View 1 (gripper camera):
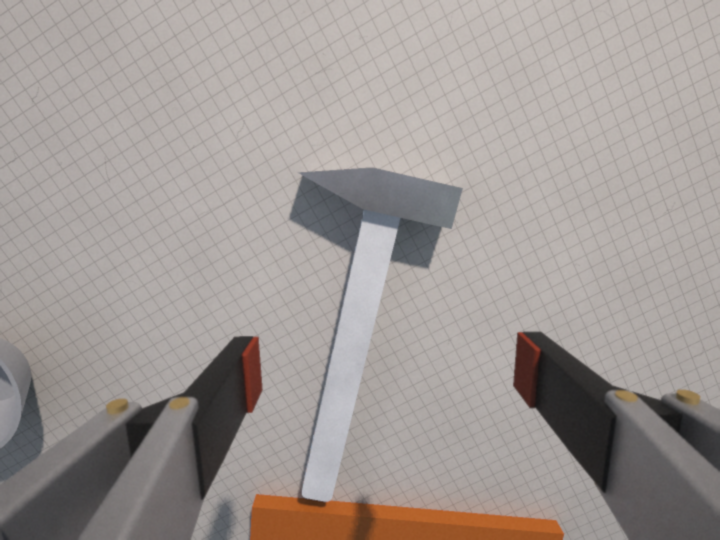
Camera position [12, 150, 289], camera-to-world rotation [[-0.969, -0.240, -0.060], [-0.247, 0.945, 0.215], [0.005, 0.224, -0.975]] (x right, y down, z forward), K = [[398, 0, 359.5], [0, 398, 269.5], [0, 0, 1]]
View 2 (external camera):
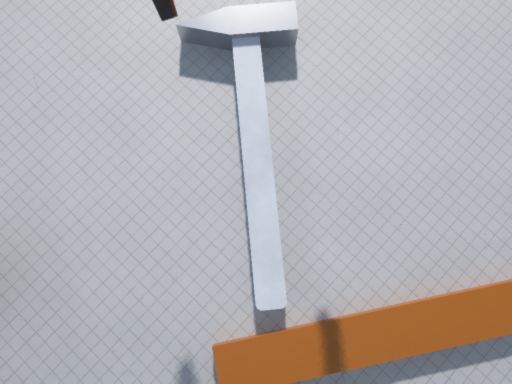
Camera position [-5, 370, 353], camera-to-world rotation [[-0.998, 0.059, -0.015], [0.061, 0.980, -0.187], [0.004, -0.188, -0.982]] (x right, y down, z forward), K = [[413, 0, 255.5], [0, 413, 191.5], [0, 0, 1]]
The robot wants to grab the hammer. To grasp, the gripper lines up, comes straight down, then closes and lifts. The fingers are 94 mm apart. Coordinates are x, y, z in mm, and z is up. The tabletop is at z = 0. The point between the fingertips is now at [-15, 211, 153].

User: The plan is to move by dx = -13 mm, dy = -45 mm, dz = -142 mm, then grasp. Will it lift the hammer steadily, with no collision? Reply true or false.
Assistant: true

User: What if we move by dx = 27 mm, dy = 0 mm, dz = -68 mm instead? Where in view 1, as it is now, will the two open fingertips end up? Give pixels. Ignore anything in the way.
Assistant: [241, 294] and [417, 291]

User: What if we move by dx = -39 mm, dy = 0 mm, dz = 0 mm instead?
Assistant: [364, 387] and [613, 383]
